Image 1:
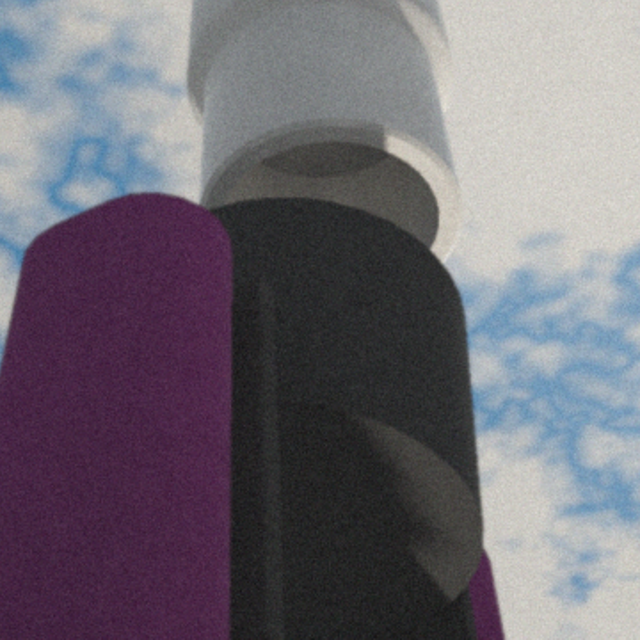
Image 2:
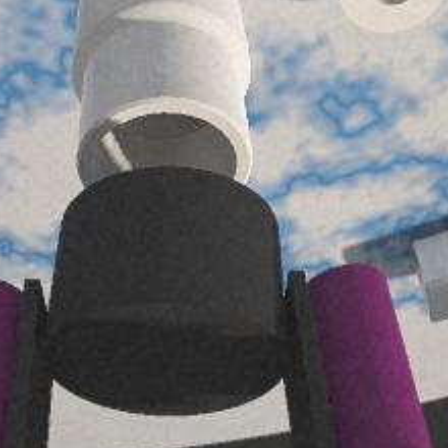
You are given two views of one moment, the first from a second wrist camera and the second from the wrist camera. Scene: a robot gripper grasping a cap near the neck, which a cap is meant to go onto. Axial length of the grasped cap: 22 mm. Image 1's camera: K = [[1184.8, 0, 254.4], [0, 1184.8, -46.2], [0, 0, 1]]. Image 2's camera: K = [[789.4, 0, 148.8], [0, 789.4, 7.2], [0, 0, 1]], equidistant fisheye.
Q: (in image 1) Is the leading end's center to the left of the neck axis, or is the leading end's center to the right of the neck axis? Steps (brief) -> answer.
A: Leading end at [295, 320], neck at [330, 224]
Gap along the axis ≈ 10.0 mm
Pushed straight on, it lands at [292, 242]
Its miss has a component of 38.9 px left
Scale that way ≈ 9.9 px/mm
Offset = 38.9 / 9.9 = 3.9 mm
Answer: Left

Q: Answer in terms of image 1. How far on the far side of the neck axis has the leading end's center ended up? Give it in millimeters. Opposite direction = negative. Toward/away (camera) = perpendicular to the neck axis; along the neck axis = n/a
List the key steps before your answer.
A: Image 1: leading end at [295, 320], neck at [330, 224]
Image 2: leading end at [169, 237], neck at [164, 167]
Let g be the gap along the axis, d the offset away from image 1's camera, and s the offset to the right in image 1
s ≈ -3.9 mm
In image 1 it looks 8.6 mm out along the axis: 0.71 g + 0.71 d + 0.02 s = 8.6
In image 2 it looks 0.3 mm across the axis (right is positive): 0.9 d + 0.44 s = 0.3
Solving: g = 10.0 mm, d = 2.2 mm
Answer: 2.2
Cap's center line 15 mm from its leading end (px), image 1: [285, 460]
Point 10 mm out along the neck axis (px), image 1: [336, 302]
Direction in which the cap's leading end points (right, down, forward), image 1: [0.08, -0.52, 0.85]
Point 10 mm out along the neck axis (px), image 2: [166, 216]
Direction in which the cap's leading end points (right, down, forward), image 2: [0.04, -0.59, 0.81]
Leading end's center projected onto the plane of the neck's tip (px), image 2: [167, 188]
